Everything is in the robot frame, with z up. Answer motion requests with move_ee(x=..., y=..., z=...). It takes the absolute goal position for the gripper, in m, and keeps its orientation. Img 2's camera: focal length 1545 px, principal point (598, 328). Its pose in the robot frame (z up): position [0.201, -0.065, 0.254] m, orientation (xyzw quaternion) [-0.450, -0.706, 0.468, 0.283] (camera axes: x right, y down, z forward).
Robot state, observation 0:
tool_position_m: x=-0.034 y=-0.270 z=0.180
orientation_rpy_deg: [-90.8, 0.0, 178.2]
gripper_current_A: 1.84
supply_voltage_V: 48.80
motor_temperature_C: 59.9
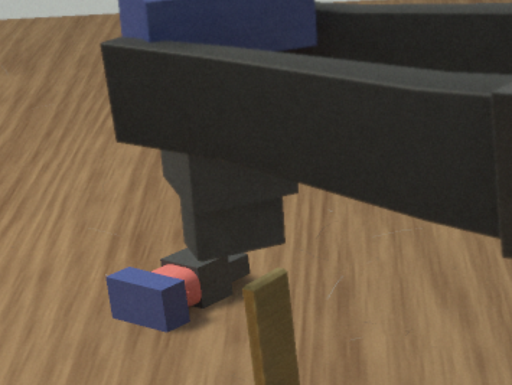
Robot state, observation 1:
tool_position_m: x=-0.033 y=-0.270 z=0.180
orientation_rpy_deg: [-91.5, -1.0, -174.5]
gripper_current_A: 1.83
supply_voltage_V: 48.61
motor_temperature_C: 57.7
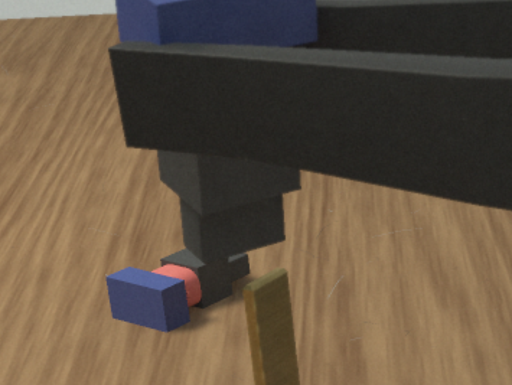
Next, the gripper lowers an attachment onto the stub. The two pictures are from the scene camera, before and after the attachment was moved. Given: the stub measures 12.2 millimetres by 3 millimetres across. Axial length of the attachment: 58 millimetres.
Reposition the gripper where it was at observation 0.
move_ee(x=-0.034, y=-0.270, z=0.180)
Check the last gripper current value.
1.83 A
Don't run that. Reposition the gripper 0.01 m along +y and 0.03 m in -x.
move_ee(x=-0.063, y=-0.260, z=0.180)
